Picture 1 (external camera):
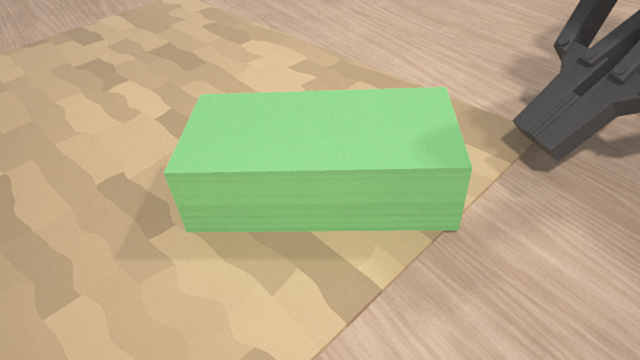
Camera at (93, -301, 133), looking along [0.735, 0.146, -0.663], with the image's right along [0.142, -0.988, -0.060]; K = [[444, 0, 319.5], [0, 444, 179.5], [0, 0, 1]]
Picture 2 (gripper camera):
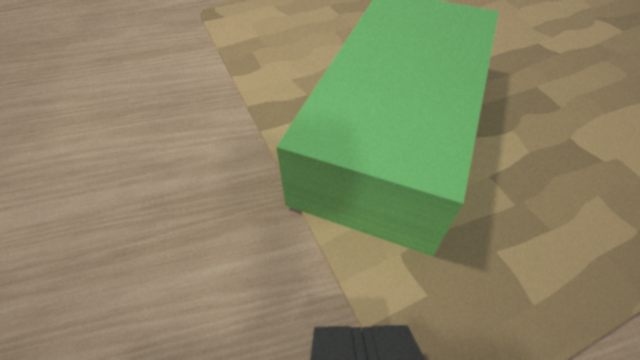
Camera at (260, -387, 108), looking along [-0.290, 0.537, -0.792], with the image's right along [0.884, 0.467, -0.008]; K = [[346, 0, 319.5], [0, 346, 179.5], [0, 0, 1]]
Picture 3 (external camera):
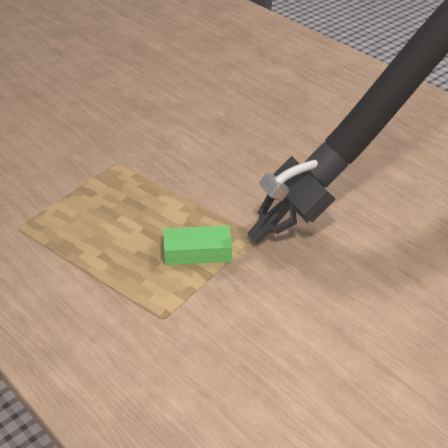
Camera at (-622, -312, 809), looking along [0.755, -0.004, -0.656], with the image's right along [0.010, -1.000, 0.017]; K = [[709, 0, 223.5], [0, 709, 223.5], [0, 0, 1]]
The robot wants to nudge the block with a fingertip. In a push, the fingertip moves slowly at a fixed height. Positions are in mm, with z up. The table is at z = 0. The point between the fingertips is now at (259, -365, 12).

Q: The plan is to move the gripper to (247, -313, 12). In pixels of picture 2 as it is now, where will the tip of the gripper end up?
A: (388, 184)

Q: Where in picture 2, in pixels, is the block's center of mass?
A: (401, 100)

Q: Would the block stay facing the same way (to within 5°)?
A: Yes

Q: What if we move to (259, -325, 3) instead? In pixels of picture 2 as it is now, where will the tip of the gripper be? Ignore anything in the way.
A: (405, 238)
